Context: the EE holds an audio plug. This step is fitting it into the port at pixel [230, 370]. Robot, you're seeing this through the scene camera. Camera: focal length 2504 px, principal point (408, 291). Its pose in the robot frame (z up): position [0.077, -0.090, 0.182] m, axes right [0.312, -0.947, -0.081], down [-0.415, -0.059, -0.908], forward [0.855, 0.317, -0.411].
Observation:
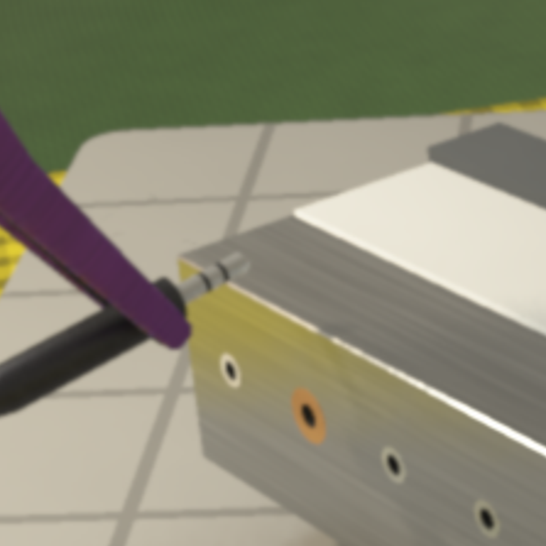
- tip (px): (244, 260)
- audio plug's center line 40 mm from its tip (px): (35, 373)
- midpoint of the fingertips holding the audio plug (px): (152, 321)
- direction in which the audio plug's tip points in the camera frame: [0.78, -0.44, 0.45]
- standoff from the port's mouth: 6.4 mm
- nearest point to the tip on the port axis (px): (199, 382)
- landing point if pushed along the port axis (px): (277, 249)
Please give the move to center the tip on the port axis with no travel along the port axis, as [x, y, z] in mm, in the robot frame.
[11.5, 16.3, -29.1]
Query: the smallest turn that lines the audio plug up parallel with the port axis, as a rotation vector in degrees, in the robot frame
[5, 7, -1]
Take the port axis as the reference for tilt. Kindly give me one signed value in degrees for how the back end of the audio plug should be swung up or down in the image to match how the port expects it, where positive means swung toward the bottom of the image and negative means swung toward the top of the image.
-8°
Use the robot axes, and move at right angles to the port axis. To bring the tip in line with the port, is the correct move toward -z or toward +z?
-z
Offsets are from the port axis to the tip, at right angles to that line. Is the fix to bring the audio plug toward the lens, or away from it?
Away from the lens, 31.2 mm.
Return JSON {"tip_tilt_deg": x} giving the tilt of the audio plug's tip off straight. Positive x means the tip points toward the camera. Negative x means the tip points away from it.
{"tip_tilt_deg": 4}
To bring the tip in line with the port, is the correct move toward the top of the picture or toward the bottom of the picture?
down
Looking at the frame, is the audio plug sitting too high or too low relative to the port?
Too high
